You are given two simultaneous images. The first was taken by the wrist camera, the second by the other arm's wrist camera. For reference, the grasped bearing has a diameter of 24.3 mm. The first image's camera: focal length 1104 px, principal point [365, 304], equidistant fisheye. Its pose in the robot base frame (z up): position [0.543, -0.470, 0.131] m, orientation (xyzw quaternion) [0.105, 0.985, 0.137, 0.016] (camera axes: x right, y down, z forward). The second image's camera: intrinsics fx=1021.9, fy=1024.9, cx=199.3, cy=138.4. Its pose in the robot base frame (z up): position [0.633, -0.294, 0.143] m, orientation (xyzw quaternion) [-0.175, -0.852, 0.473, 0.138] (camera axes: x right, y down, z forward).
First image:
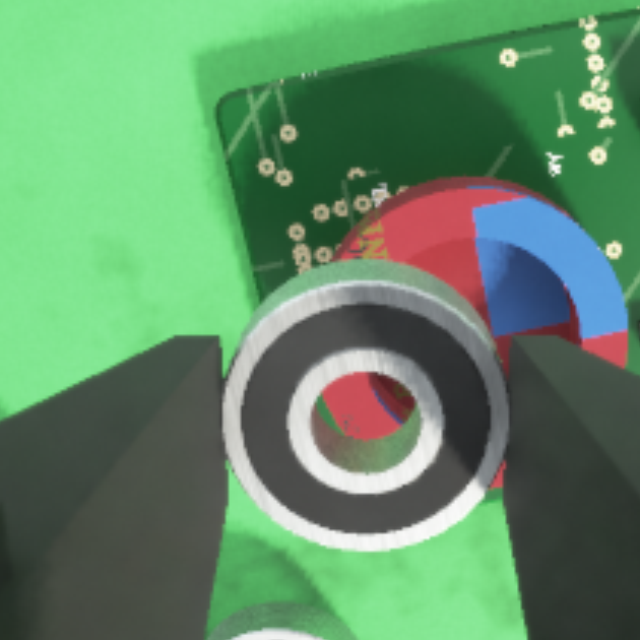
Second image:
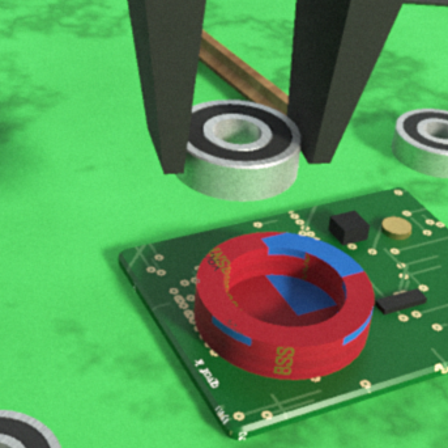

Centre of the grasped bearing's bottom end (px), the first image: [365, 391]
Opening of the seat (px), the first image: [472, 346]
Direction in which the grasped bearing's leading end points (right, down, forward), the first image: [0.00, -0.28, 0.96]
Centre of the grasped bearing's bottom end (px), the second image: [233, 164]
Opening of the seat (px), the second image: [285, 285]
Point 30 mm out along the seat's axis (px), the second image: [302, 160]
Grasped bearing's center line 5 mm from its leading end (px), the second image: [236, 142]
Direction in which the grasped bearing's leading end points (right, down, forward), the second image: [-0.07, 0.85, 0.52]
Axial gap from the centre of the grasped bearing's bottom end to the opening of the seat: 27.1 mm
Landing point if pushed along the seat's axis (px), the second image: [222, 276]
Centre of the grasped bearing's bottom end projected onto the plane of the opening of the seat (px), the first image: [366, 307]

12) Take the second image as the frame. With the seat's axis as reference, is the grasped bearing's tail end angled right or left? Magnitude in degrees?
0°

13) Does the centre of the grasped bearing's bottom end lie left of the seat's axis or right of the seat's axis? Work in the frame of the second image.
Left

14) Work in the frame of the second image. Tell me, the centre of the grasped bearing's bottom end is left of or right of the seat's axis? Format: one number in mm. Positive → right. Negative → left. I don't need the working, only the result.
-12.9

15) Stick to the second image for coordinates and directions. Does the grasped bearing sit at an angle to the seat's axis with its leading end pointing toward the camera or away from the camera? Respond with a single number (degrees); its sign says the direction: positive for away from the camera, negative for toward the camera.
0

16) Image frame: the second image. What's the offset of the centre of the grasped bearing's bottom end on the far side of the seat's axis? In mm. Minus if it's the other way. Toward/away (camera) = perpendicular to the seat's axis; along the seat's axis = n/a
0.1

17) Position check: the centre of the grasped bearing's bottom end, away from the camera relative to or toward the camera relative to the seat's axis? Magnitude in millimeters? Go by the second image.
Away, 0.1 mm

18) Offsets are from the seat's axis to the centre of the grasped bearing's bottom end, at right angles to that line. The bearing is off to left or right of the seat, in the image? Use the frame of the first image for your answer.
Left
